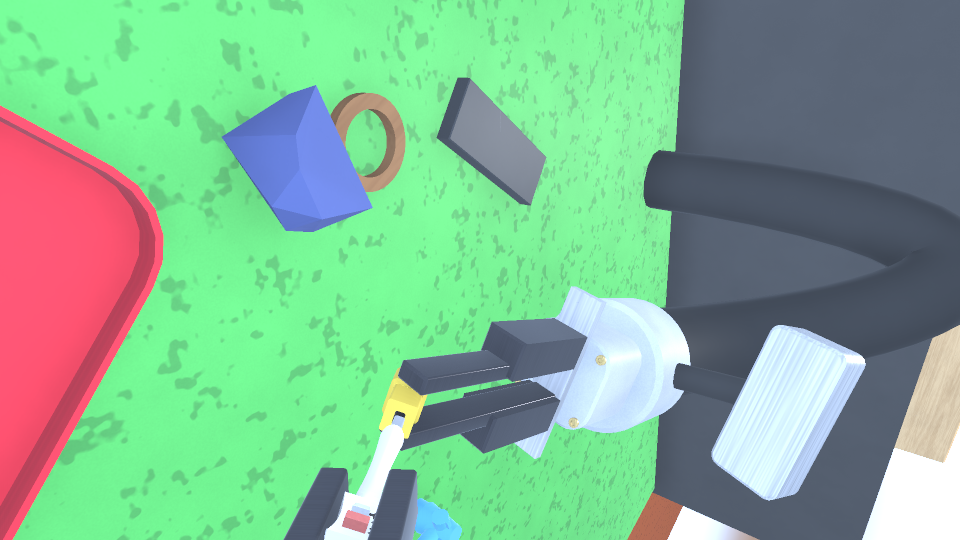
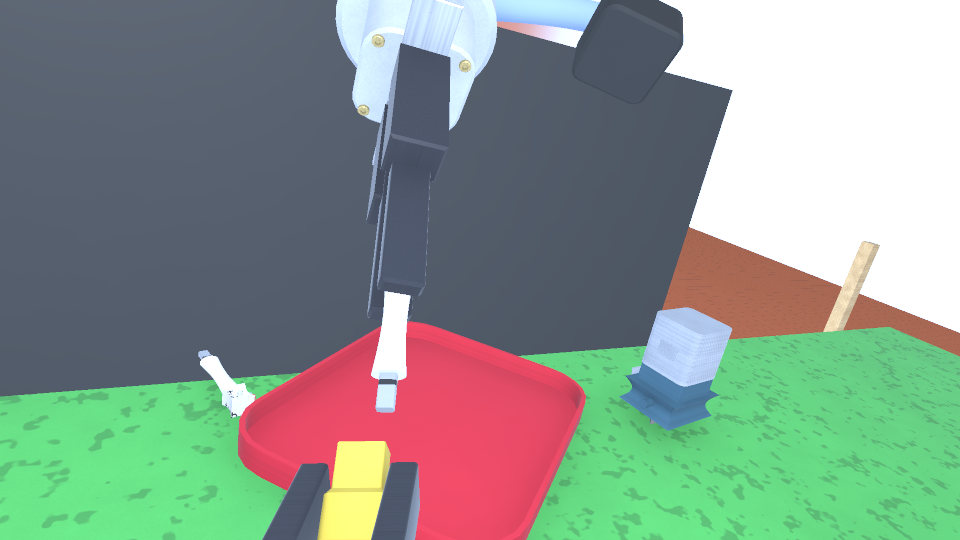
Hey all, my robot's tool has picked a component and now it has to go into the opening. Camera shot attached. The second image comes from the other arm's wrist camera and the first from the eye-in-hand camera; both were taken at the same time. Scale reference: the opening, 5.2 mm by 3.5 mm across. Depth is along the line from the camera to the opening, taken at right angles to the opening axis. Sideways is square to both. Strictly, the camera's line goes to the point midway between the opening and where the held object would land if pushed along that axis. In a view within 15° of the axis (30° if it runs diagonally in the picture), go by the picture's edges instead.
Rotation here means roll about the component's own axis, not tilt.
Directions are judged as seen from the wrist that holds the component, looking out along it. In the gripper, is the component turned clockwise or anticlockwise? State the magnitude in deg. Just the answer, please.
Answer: clockwise, 17°
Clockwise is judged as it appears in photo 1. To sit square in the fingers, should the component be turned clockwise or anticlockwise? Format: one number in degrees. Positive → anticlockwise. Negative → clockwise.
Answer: 17
